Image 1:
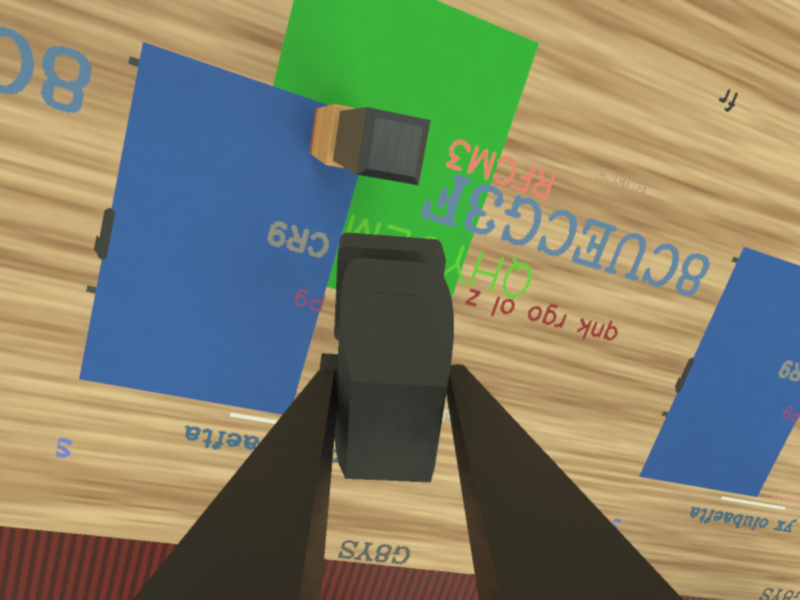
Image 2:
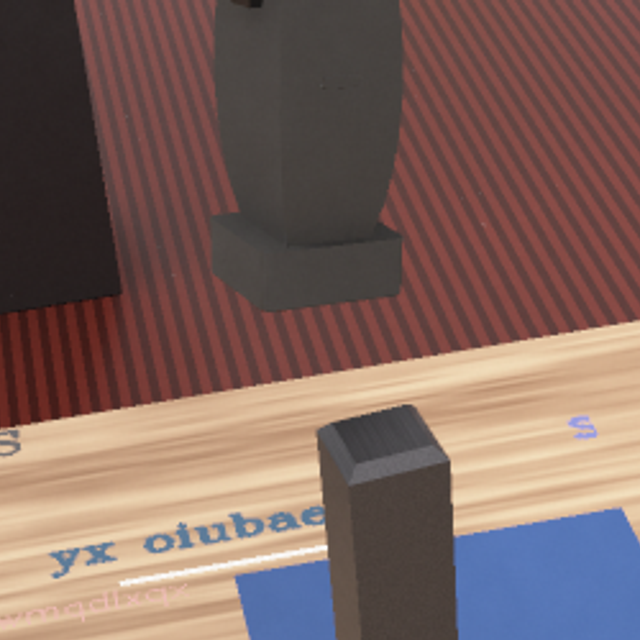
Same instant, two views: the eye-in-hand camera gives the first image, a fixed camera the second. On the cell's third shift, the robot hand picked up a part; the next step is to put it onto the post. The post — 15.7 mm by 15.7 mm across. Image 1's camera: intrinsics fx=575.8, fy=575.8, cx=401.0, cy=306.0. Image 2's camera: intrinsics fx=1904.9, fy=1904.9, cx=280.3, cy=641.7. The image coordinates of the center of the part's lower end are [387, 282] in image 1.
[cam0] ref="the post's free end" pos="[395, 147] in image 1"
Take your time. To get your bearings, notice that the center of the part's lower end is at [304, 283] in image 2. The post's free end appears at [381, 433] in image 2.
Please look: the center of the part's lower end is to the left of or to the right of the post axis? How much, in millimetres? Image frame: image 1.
left, 4 mm
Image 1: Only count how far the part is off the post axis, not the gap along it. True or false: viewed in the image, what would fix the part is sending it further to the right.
True
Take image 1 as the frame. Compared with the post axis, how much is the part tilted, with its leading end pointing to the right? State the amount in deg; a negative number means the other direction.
10.4
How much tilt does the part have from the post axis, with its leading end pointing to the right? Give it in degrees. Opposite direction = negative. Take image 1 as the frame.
10.4
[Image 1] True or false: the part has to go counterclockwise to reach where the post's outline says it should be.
False.
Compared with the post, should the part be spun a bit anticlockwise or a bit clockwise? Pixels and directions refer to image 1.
clockwise
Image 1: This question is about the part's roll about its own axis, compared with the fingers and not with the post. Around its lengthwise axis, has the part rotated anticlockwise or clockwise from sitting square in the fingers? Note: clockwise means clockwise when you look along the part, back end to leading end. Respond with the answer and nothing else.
clockwise
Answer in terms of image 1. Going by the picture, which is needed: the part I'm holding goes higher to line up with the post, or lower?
higher
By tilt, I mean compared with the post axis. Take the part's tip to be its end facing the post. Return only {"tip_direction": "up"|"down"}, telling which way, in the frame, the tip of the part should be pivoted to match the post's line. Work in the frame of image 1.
{"tip_direction": "down"}
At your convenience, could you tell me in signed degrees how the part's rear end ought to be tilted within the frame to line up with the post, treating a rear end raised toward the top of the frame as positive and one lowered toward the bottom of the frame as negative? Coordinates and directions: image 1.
+9.0°
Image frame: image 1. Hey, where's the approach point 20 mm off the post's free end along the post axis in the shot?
[415, 151]
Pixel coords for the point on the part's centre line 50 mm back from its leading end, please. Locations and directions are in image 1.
[392, 412]
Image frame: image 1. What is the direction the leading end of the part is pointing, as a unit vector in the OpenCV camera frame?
[-0.04, -0.45, 0.89]
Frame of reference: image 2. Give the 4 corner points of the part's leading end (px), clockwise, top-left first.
[208, 271], [342, 255], [404, 295], [263, 313]
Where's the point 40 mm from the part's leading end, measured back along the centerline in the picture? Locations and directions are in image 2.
[306, 17]
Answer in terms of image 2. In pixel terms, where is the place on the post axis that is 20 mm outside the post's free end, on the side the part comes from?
[373, 315]
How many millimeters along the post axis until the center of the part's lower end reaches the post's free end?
10 mm
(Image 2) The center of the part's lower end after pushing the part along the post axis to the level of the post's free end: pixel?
[309, 336]
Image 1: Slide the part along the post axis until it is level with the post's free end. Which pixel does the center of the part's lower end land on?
[380, 272]
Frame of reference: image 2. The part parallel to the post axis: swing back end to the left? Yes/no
yes
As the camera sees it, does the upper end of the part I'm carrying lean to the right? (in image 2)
Yes
